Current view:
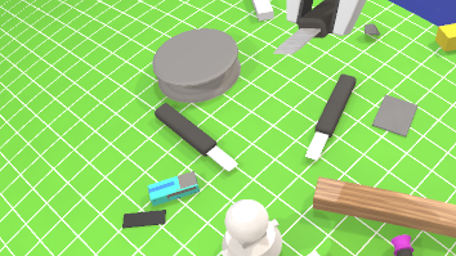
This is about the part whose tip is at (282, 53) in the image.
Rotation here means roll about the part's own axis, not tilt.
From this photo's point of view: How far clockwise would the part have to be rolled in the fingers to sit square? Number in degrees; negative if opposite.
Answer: 14
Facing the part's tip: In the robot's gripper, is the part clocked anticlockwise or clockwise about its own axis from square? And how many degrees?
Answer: 14° anticlockwise
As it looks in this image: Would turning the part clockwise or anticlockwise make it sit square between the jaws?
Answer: clockwise
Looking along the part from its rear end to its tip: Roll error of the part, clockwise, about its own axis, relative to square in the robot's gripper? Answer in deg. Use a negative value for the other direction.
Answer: 14
